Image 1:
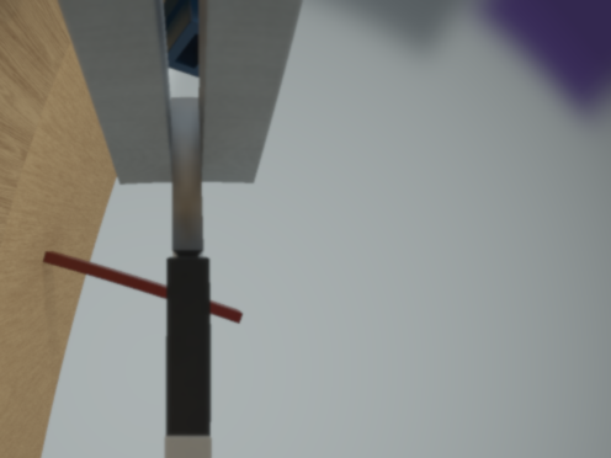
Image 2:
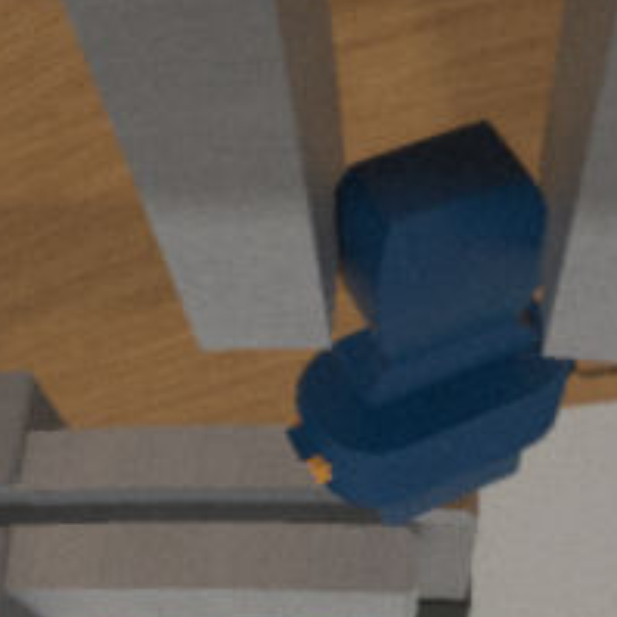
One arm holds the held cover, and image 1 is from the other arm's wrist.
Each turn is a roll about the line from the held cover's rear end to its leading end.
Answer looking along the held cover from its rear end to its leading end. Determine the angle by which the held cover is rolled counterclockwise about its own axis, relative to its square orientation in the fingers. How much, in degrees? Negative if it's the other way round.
29
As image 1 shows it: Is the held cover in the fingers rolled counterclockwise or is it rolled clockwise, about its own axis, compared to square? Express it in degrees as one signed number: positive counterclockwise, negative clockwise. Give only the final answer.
-29
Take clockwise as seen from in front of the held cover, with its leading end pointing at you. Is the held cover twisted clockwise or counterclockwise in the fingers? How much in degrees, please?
29° clockwise
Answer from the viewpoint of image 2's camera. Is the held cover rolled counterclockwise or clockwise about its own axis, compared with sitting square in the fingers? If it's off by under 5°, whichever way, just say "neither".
counterclockwise
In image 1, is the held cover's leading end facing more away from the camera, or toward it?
toward
